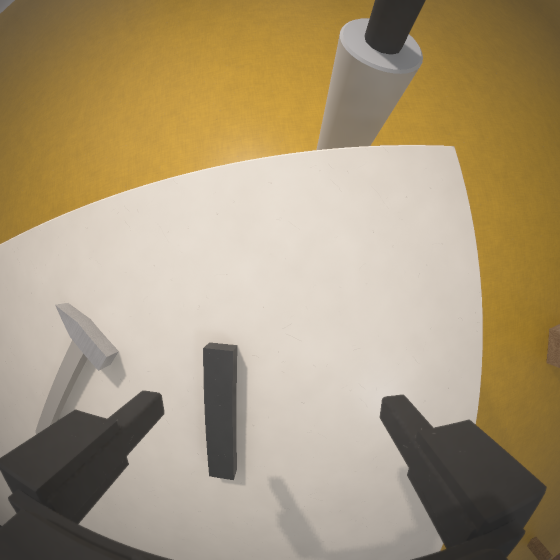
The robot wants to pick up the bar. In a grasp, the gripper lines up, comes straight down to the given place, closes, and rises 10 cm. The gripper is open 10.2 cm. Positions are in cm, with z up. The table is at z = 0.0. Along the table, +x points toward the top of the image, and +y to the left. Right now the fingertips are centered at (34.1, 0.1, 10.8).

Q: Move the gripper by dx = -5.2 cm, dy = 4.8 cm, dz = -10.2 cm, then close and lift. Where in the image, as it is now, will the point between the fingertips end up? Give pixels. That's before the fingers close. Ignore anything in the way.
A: (224, 403)

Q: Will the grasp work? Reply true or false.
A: true
